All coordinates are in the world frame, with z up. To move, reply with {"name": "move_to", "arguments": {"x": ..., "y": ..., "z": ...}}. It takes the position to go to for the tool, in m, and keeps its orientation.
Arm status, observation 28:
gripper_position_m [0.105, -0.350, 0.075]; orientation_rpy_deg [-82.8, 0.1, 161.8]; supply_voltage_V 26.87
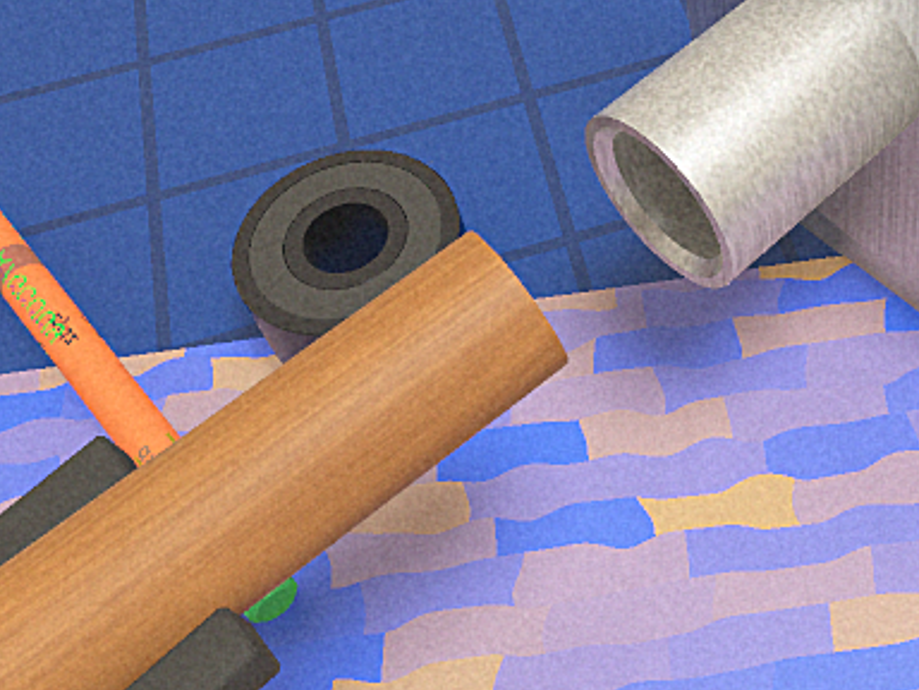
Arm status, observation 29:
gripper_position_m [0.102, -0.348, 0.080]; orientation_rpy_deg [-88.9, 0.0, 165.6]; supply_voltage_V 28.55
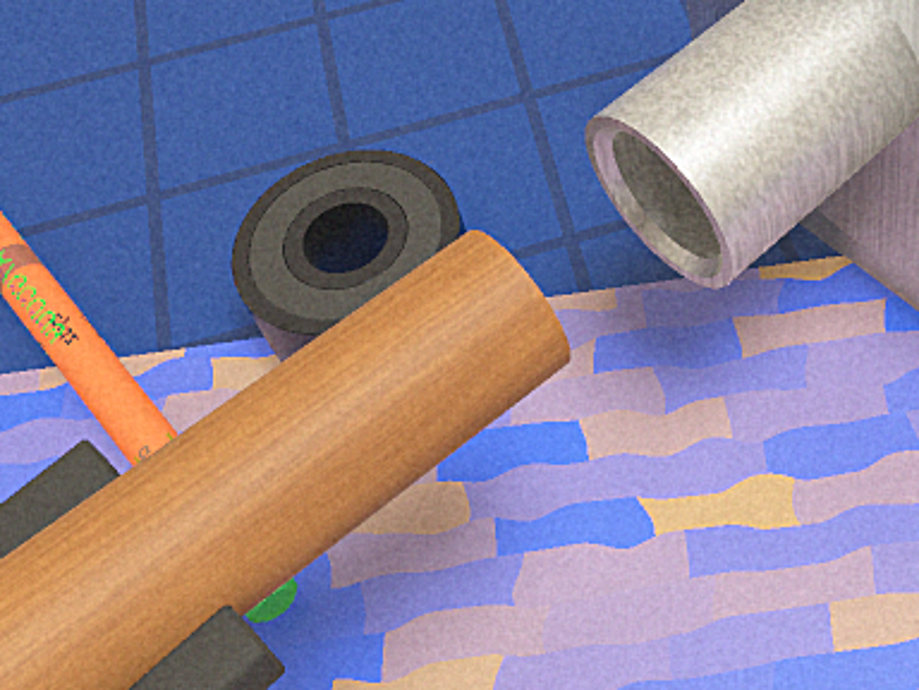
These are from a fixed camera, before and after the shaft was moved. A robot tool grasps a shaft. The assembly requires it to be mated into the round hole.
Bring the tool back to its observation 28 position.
{"name": "move_to", "arguments": {"x": 0.105, "y": -0.350, "z": 0.075}}
